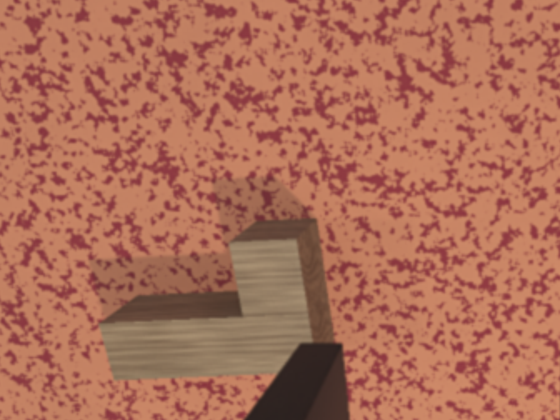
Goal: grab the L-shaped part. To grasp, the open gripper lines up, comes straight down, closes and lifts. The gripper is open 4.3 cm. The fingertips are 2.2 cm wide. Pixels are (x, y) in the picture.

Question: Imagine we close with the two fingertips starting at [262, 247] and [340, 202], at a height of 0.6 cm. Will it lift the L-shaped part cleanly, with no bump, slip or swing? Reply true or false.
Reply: false
